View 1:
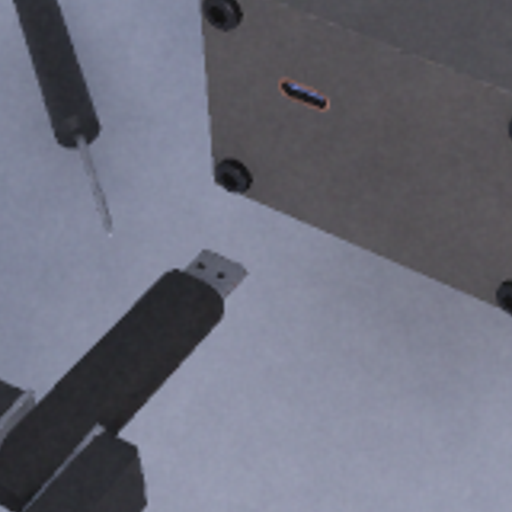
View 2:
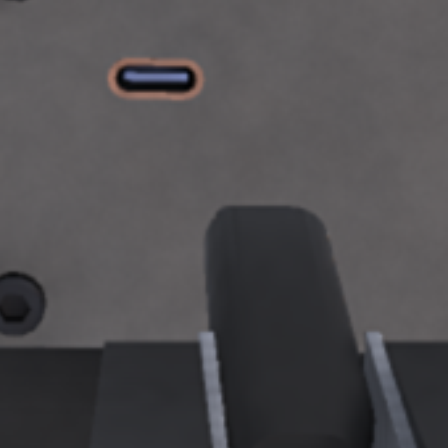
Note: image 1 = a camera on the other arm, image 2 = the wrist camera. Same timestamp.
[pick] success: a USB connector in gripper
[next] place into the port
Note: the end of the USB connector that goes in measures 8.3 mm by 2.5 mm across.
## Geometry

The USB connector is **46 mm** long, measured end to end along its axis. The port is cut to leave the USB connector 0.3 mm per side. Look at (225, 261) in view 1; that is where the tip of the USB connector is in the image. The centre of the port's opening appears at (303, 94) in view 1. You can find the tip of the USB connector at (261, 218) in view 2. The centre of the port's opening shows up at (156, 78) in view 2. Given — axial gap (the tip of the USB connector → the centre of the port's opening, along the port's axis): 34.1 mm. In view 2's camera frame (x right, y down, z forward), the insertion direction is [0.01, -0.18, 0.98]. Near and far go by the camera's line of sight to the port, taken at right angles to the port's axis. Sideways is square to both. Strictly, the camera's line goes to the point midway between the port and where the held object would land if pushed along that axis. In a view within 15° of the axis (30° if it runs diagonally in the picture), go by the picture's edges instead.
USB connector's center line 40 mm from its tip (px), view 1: (35, 464)
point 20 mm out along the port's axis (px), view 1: (231, 168)
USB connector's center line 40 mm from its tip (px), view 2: (295, 430)
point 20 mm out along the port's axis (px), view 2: (158, 136)
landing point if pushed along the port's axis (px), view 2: (238, 106)
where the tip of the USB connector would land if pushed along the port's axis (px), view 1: (349, 126)
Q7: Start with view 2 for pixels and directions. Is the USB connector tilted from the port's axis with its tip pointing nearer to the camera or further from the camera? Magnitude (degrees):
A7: 0 deg
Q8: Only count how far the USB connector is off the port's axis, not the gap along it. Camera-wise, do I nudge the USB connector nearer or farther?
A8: nearer
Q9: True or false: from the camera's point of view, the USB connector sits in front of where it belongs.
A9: False
